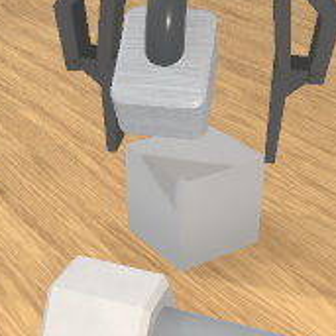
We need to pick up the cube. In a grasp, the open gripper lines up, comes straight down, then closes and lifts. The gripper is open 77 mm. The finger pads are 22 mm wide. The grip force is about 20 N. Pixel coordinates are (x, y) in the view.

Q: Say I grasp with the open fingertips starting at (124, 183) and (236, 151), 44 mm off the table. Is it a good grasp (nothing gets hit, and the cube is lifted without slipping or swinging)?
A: Yes
